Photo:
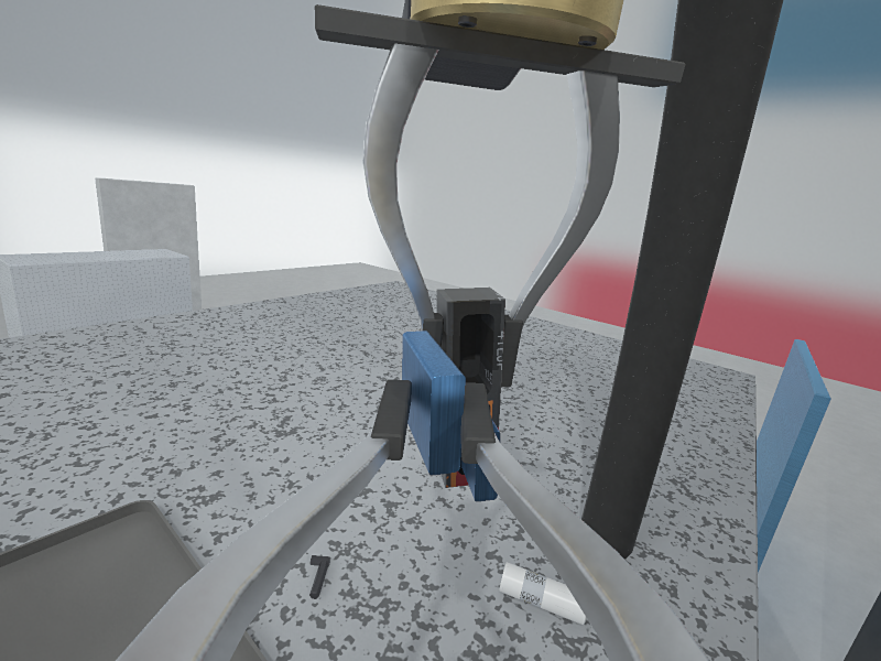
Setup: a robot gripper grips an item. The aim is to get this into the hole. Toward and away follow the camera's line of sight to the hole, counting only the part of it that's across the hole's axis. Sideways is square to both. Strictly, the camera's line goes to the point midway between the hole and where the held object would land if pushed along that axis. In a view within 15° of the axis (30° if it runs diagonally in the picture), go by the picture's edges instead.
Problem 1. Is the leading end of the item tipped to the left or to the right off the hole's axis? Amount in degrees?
5 deg left
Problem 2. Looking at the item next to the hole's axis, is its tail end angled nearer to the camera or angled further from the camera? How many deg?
3 deg further
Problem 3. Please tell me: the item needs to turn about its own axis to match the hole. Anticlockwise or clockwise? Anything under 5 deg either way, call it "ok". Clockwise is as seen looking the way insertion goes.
ok
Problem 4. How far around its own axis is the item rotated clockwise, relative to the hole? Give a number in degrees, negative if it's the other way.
2
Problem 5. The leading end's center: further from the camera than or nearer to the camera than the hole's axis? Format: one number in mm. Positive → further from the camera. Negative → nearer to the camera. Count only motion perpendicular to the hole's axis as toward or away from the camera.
-11.7
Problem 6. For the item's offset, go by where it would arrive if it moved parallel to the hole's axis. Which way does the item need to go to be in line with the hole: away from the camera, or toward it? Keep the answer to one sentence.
It needs to go away from the camera.
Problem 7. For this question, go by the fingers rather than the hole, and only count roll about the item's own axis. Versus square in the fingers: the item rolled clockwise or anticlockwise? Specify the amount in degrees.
0 deg
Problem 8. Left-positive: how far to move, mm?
-21.7 mm
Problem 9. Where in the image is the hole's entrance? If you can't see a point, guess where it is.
[476, 356]
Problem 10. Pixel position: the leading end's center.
[414, 372]
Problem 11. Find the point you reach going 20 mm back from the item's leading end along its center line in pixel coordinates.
[430, 399]
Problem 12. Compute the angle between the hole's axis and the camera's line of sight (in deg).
26
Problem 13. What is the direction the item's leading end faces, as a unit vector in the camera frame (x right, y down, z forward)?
[-0.28, -0.30, 0.91]
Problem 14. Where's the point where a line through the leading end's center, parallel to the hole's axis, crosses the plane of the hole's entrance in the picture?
[410, 357]
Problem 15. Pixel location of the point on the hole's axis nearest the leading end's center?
[486, 370]
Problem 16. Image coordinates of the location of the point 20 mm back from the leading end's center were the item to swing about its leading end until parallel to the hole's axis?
[423, 399]
